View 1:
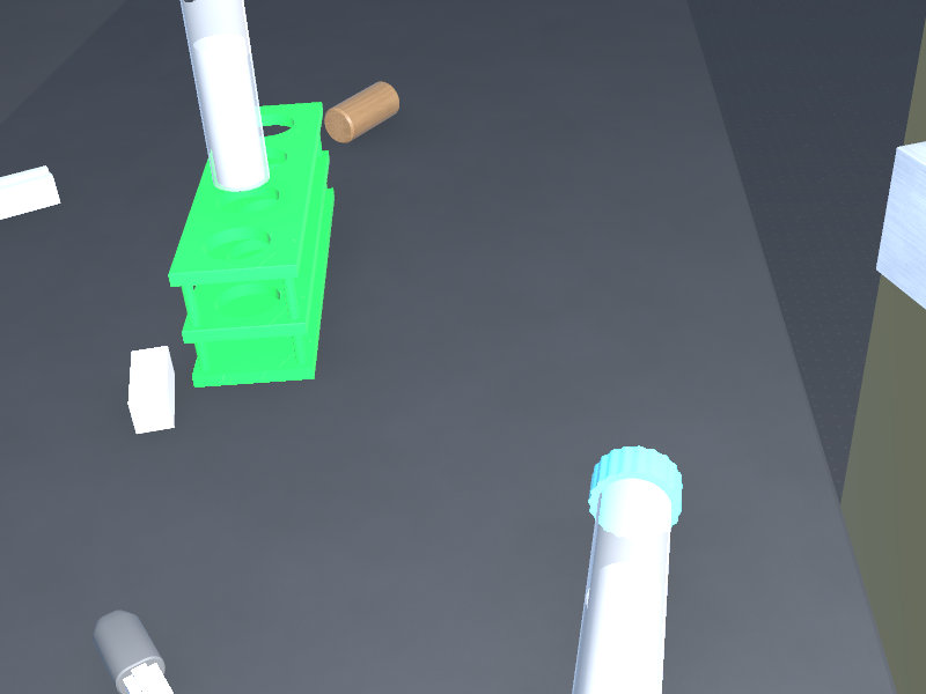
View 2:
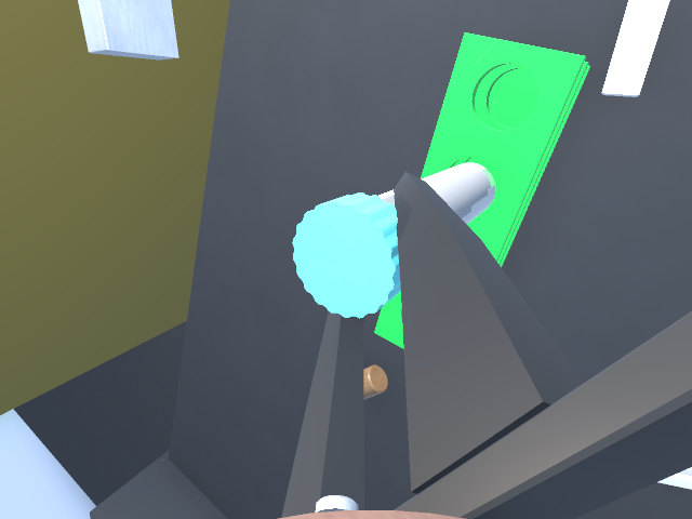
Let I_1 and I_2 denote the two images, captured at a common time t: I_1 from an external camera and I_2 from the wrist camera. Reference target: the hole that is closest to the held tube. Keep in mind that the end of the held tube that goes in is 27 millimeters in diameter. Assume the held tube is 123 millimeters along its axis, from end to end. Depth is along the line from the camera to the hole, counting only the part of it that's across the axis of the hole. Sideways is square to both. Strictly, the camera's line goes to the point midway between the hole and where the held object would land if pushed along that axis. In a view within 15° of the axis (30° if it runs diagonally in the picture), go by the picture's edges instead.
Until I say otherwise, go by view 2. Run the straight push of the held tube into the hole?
Yes. It's lined up and straight, so push it straight in.
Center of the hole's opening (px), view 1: (248,198)
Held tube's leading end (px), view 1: (241,180)
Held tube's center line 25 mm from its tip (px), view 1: (233,132)
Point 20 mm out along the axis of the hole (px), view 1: (241,160)
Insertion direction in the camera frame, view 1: [0.06, 0.83, 0.56]
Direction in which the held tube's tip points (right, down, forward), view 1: [0.05, 0.83, 0.55]
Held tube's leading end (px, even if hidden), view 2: (469,189)
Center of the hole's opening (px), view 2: (471,185)
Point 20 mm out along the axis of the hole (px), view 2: (460,191)
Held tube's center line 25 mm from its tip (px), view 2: (453,197)
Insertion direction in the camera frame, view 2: [0.52, -0.30, 0.80]
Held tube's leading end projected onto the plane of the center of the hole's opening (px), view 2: (474,186)
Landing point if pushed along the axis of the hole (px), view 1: (245,198)

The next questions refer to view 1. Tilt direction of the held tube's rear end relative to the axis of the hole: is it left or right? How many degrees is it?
Right, 0.8 deg
